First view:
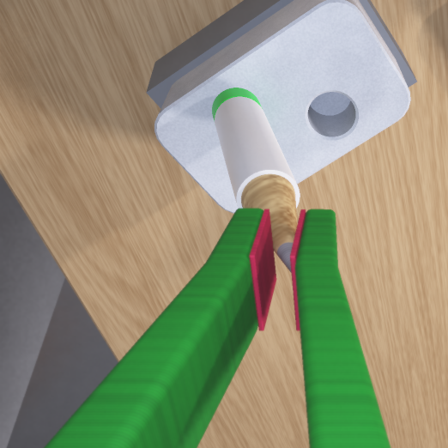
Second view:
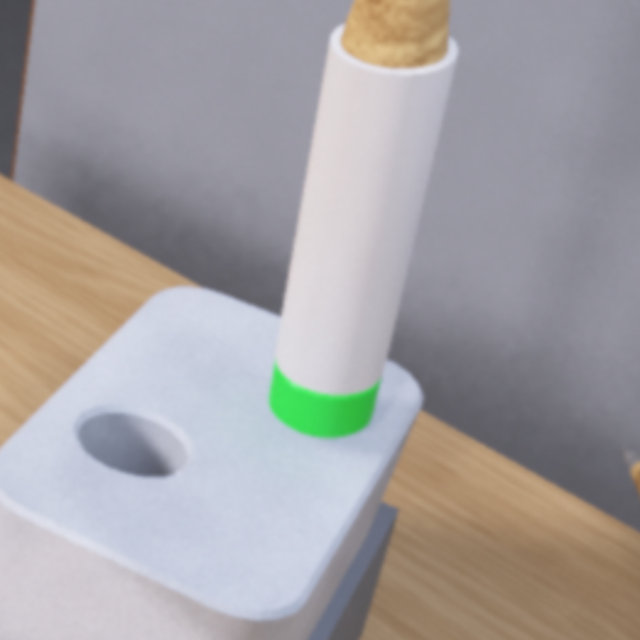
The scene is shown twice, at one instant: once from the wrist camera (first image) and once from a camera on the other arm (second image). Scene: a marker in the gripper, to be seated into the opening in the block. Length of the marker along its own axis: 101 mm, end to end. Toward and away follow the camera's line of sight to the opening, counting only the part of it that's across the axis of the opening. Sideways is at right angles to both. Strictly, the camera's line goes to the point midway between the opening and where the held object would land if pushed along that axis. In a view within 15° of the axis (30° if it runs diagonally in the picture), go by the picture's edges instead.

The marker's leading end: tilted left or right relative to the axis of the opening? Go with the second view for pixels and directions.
right

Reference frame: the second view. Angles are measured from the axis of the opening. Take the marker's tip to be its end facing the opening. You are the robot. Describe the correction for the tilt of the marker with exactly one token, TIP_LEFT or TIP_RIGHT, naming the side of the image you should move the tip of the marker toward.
TIP_LEFT

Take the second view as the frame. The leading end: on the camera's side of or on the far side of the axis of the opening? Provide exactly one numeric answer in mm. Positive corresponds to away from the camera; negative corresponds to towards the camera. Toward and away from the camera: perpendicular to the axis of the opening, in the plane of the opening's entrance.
+21.1

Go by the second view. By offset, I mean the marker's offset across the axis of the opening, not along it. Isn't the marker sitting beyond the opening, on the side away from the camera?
Yes

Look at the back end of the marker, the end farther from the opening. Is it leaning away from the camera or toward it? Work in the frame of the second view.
Toward it

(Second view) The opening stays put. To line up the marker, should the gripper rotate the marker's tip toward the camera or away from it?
Rotate the tip 9° toward the camera.
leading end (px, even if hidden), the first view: [236, 109]
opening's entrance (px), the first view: [332, 115]
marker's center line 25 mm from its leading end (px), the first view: [246, 137]
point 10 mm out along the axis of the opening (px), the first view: [333, 126]
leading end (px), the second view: [319, 409]
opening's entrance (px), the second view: [134, 439]
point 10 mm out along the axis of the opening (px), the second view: [149, 388]
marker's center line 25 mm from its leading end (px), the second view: [344, 286]
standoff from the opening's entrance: 3.2 mm
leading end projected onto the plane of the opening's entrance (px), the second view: [313, 424]
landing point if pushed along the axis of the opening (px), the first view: [237, 106]
